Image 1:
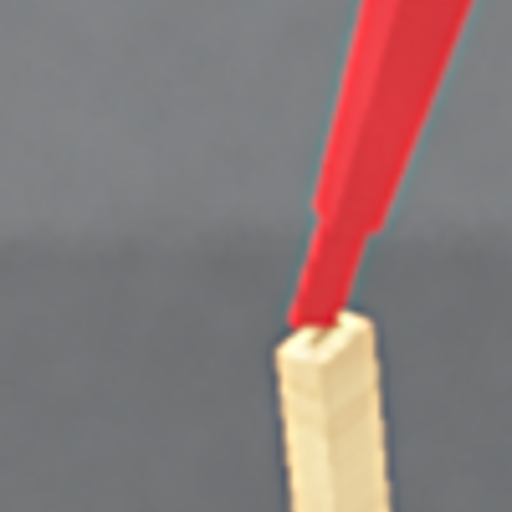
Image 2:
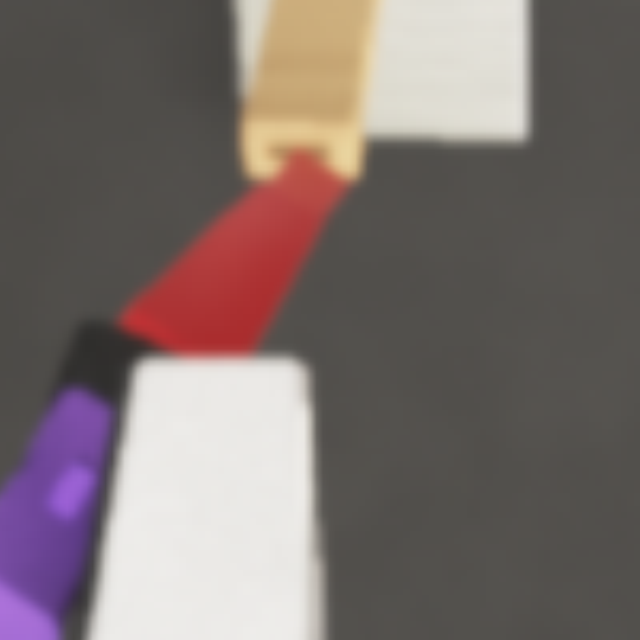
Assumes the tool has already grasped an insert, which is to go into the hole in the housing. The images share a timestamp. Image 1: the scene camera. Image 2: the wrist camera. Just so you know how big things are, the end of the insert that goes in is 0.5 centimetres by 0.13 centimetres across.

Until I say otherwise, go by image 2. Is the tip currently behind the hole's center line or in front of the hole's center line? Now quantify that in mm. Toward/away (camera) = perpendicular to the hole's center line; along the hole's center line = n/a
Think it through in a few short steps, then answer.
Image 2: tip at (320, 167), hole at (298, 152)
Image 1: tip at (312, 325), hole at (324, 334)
Let g be the gap along the axis, d the offset away from image 2's camera, and s the offset to the right in image 2
s ≈ 1.9 mm
In image 2 it looks 0.9 mm out along the axis: 0.61 g + 0.79 d - 0.01 s = 0.9
In image 1 it looks 1.0 mm out along the axis: 0.85 g + 0.41 d - 0.33 s = 1.0
Solving: g = 2.2 mm, d = -0.5 mm
Final answer: In front, 0.5 mm

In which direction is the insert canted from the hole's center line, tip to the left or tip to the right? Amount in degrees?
Right, 10°

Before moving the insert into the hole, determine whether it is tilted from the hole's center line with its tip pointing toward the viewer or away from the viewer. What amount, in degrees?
Away, 17°
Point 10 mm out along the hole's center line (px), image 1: (316, 249)
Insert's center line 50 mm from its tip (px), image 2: (121, 432)
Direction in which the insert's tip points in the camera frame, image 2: [0.15, -0.17, 0.97]
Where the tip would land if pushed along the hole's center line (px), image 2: (323, 151)
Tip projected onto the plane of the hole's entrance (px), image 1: (314, 343)
